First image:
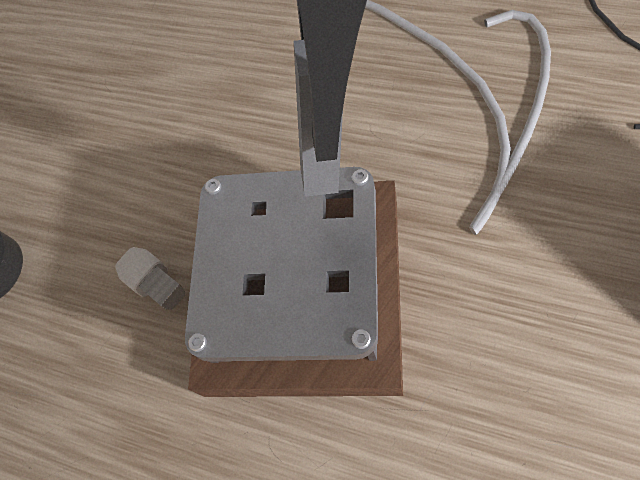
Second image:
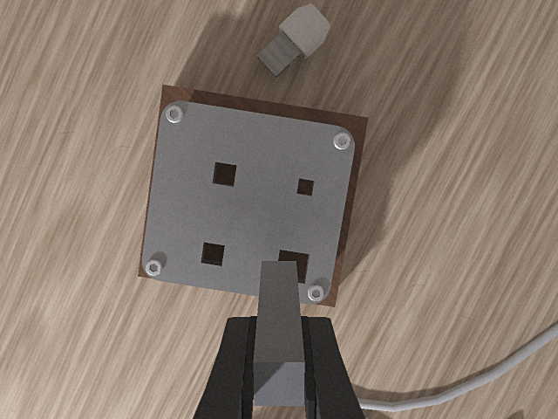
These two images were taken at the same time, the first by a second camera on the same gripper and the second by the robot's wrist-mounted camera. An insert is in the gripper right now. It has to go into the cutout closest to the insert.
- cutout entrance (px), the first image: (338, 204)
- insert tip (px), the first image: (319, 180)
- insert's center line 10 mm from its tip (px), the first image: (319, 164)
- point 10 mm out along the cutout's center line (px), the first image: (334, 192)
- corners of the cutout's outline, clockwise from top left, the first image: (323, 191), (353, 189), (353, 217), (322, 218)
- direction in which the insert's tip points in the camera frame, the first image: [0.00, 0.42, 0.91]
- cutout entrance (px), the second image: (292, 266)
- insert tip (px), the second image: (279, 277)
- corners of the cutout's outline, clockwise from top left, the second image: (279, 249), (309, 254), (305, 283), (275, 279)
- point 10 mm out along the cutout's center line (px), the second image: (292, 272)
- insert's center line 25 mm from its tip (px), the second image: (279, 310)
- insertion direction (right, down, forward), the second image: [0.01, -0.12, 0.99]
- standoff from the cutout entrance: 30.3 mm
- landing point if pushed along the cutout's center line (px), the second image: (279, 258)
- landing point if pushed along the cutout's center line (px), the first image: (331, 217)

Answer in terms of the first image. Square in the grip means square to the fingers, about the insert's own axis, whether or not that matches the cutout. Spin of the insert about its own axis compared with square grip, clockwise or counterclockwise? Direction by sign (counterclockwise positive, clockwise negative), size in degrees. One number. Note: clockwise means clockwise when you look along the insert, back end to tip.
0

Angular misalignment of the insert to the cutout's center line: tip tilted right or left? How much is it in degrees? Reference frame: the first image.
10° left

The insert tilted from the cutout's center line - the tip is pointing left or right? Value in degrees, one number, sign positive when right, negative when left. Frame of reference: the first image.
-10

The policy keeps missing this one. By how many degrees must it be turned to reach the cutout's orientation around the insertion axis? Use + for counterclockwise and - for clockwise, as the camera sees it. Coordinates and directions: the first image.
-9°

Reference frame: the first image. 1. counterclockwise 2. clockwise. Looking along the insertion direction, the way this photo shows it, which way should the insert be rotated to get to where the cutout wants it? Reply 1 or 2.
2

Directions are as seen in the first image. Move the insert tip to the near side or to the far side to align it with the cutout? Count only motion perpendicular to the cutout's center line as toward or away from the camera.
far side

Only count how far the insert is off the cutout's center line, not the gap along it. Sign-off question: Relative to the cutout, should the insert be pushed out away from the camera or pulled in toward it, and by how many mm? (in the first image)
Out away from the camera, 4.7 mm

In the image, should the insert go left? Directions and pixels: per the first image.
No

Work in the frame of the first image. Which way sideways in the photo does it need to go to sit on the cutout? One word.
right
